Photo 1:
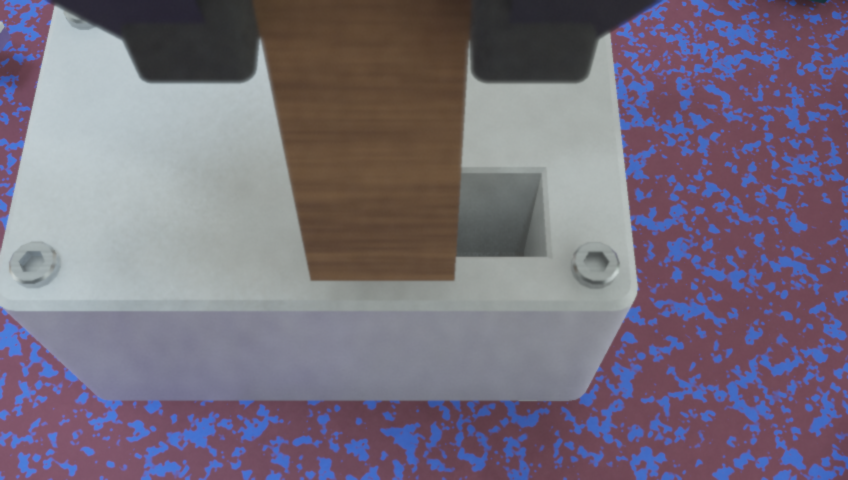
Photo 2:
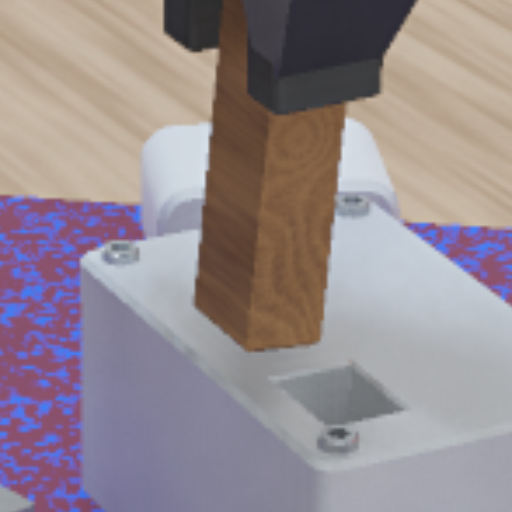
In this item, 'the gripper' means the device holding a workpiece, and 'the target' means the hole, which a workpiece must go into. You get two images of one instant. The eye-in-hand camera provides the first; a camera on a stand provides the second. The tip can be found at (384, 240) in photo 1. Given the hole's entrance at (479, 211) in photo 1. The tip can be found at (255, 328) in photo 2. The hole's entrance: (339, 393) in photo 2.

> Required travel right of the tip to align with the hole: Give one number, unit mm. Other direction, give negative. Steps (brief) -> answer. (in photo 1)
Tip at (384, 240), hole at (479, 211)
Gap along the axis ≈ 6.6 mm
Pushed straight in, it lands at (385, 263)
Its miss has a component of 92.6 px left
Scale that way ≈ 7.79 px/mm
Offset = 92.6 / 7.79 = 11.9 mm
So: 11.9

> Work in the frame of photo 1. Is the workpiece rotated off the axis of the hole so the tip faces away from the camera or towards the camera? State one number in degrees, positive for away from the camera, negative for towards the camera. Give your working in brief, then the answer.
If it were straight, the workpiece would be seen about 26° from end-on
It's seen about 32° from end-on
Its upper end leans 32 - 26 = 6° away from the camera, so its tip points towards the camera
So: -6

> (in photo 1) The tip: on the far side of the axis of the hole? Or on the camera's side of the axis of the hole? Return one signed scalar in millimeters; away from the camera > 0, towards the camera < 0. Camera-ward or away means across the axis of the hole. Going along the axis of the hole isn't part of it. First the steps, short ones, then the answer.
Photo 1: tip at (384, 240), hole at (479, 211)
Photo 2: tip at (255, 328), hole at (339, 393)
Let g be the gap along the axis, d the offset away from photo 1's camera, and s the offset to the right in photo 1
s ≈ -11.9 mm
In photo 1 it looks -4.7 mm out along the axis: 0.47 g + 0.88 d + 0.09 s = -4.7
In photo 2 it looks 9.0 mm out along the axis: 0.9 g + 0.2 d - 0.39 s = 9.0
Solving: g = 6.5 mm, d = -7.6 mm
So: -7.6
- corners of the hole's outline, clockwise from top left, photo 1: (414, 170), (542, 170), (547, 254), (414, 254)
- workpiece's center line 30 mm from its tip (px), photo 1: (372, 71)
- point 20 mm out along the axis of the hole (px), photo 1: (489, 128)
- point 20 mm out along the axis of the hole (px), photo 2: (342, 266)
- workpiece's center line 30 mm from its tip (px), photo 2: (276, 135)
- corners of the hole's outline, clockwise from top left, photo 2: (274, 378), (349, 361), (406, 408), (329, 425)
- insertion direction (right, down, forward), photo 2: [0.01, 0.92, 0.39]
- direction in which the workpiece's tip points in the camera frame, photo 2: [-0.08, 0.93, 0.36]
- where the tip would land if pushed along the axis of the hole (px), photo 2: (255, 370)

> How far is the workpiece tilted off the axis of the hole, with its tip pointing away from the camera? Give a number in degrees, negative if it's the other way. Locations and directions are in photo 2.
-3

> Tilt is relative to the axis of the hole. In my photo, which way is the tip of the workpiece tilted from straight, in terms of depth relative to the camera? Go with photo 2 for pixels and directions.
Toward the camera

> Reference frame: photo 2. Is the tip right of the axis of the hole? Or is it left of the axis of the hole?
left

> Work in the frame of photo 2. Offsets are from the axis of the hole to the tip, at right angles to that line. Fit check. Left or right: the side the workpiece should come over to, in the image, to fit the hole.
Right
